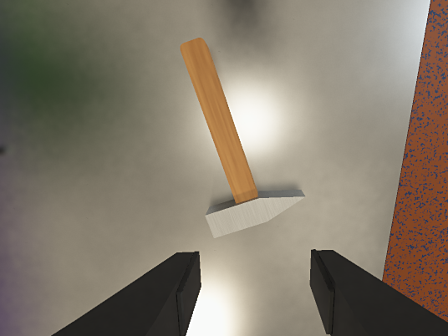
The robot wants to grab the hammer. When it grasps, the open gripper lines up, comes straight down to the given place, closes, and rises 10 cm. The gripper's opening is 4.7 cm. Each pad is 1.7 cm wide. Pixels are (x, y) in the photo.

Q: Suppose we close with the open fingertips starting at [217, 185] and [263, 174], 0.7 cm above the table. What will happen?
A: It's held firmly, and lifts cleanly.
